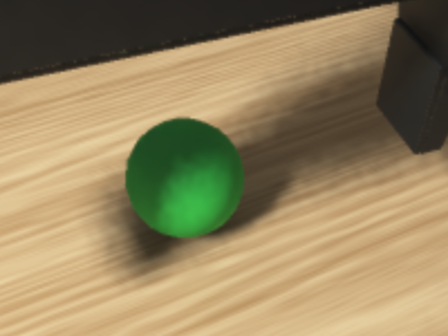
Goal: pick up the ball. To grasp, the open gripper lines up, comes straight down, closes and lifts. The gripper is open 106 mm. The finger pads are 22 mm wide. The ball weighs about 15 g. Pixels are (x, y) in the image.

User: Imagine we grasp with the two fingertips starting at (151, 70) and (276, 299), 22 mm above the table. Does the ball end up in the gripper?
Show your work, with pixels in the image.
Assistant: Way in: clear.
The fingers overlap it by 15 mm from their tips.
Width at the pads: 34 mm
Once gripped, the pads press on it about 10° from head-on.
Weight: about 15 g
Center of mass: (184, 178), 6 mm horizontally from the middle of where it's gripped
The pads can hold that.
Answer: Yes.
